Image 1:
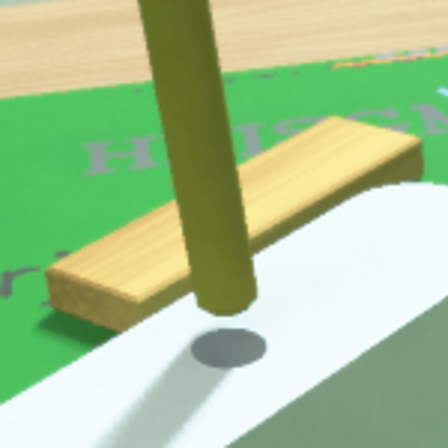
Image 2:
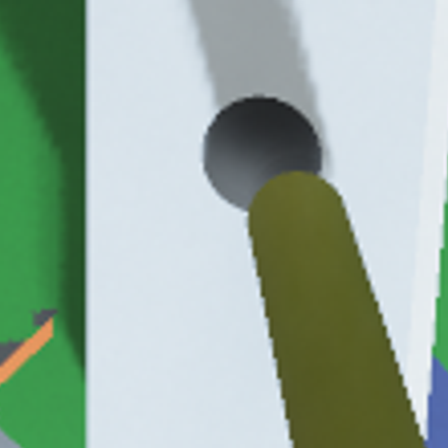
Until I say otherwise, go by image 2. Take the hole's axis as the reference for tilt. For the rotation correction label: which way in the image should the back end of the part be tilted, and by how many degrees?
Left, 8°

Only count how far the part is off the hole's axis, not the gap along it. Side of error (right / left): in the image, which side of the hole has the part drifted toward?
Right

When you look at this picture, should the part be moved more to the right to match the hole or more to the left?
left

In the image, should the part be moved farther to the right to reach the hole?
No

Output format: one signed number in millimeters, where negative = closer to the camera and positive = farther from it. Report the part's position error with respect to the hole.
2.3

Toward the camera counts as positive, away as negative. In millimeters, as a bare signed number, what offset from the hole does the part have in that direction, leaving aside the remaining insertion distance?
-2.3

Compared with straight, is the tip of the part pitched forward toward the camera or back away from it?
The tip is pitched back away from the camera.

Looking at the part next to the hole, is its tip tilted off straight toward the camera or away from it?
Its tip is tilted off away from the camera.
